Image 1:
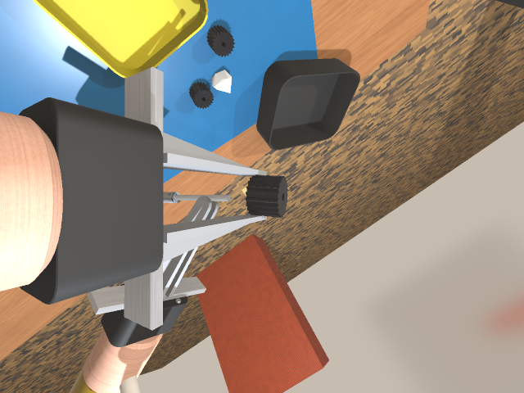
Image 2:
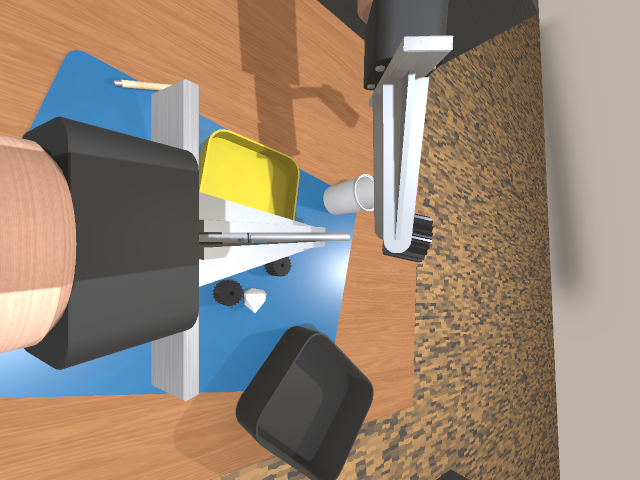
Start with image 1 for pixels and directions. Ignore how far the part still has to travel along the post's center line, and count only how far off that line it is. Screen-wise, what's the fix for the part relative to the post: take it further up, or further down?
Take it further down on the screen.
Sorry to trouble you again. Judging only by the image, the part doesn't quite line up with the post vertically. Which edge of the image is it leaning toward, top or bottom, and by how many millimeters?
Top, 3 mm
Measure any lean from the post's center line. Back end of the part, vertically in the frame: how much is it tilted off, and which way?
3°, down
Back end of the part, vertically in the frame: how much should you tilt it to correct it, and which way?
3°, up
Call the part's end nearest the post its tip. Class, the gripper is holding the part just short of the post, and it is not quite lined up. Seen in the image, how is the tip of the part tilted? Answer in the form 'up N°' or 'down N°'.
up 3°
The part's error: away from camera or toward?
Toward the camera.
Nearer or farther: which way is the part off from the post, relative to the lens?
Nearer
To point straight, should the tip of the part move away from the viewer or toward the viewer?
away
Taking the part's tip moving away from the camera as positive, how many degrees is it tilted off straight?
-12°
